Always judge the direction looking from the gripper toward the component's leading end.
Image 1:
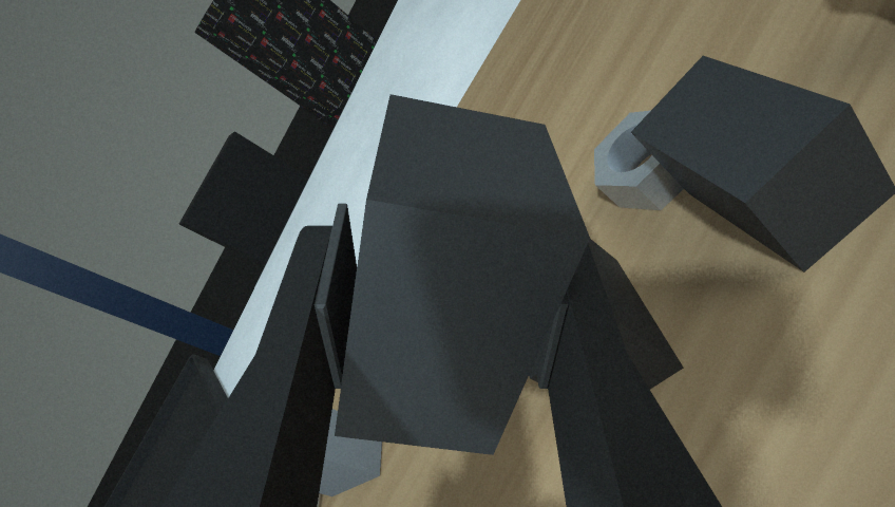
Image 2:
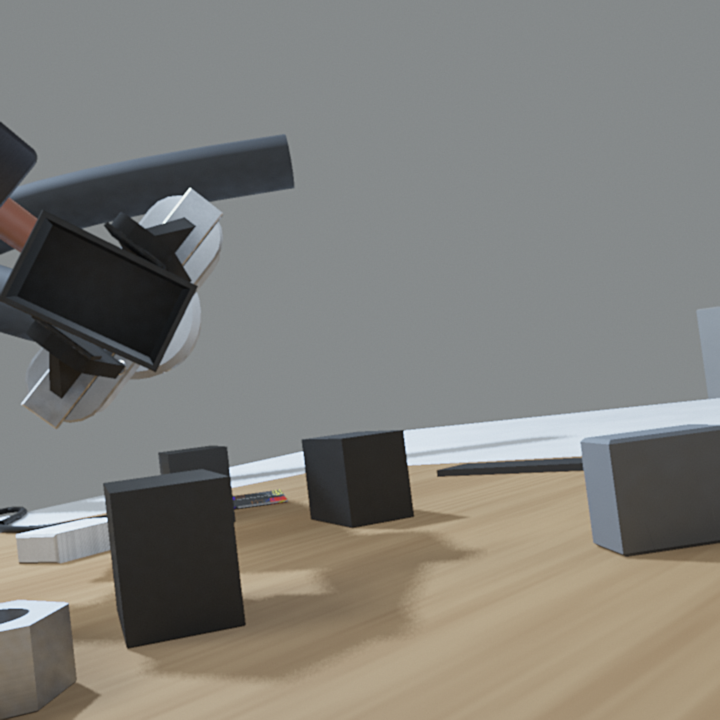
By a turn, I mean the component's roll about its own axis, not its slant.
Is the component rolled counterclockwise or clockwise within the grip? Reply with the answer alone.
Clockwise
